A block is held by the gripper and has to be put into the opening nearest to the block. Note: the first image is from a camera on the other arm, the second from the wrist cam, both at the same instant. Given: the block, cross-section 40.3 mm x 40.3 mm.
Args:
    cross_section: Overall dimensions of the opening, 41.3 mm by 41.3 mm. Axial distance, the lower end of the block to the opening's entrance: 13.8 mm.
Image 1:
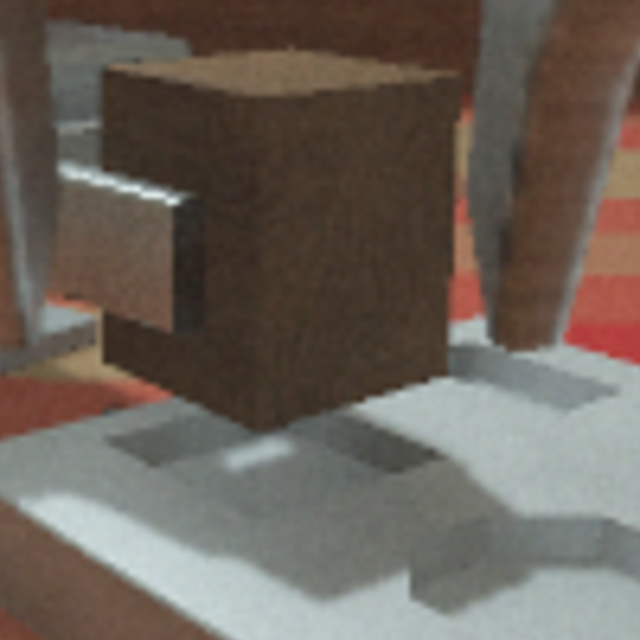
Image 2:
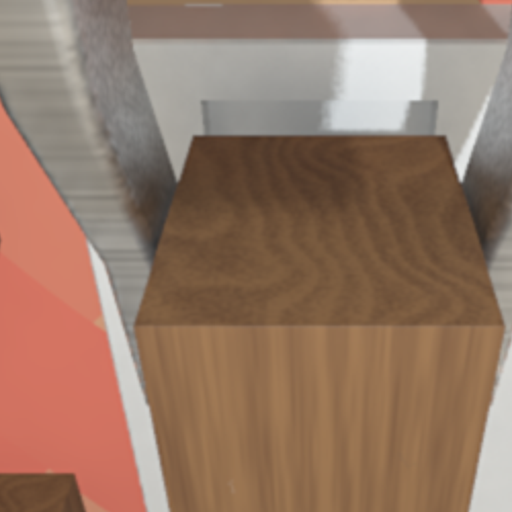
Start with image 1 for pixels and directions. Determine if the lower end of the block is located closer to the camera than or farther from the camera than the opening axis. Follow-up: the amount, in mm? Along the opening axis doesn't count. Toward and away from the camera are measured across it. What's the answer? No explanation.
0.2 mm farther

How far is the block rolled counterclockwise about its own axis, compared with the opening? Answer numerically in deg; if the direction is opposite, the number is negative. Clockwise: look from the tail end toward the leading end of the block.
0

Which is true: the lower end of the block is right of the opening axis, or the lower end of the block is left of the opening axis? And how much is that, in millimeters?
0.2 mm left

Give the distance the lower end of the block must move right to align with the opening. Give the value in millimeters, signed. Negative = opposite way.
+0.2
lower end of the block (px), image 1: (273,370)
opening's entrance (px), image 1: (273,448)
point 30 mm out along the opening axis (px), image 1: (276,275)
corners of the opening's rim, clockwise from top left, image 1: (100,440), (287,390), (449,455), (256,521)
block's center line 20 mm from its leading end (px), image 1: (275,252)
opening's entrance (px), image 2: (319,205)
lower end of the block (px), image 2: (319,242)
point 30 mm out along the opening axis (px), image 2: (319,298)
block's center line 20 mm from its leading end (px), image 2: (319,311)
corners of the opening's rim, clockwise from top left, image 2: (200,100), (438,100), (418,293), (219,293)
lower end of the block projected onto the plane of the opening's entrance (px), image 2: (319,204)
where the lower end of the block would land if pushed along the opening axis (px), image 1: (272,448)
